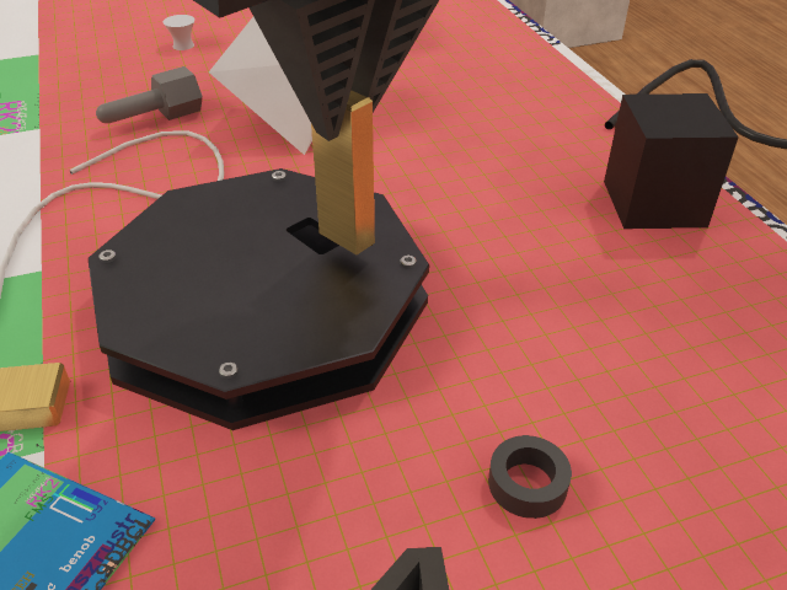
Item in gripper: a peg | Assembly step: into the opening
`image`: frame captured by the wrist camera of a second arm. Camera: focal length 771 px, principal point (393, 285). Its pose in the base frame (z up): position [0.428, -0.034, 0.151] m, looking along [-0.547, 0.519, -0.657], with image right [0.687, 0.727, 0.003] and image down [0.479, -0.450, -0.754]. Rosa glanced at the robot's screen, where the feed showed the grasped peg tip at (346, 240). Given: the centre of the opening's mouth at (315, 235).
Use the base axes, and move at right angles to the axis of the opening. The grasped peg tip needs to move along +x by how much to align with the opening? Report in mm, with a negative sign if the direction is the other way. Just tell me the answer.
-16.3
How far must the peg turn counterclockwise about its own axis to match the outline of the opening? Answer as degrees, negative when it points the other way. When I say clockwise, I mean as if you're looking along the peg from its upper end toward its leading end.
-4
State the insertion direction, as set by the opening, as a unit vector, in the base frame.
[0.00, 0.00, -1.00]
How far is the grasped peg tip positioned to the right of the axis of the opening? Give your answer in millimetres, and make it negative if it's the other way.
11.7
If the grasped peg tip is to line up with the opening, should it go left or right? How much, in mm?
11.7 mm left
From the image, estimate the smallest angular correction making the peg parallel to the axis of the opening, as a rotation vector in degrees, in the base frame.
[0, 0, 0]
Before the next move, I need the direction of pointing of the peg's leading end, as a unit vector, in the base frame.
[0.00, 0.00, -1.00]
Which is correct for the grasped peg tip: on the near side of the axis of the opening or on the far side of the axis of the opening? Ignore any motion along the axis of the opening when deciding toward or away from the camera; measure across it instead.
near side
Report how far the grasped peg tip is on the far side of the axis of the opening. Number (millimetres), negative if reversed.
-11.6
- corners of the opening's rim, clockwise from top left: (284, 229), (309, 216), (346, 241), (320, 255)
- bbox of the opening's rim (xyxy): [284, 216, 346, 255]
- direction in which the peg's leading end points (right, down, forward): [0.00, 0.75, 0.66]
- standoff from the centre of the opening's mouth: 5.8 mm
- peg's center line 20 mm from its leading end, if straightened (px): (344, 194)
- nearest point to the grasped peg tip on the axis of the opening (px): (314, 223)
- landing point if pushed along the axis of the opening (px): (347, 252)
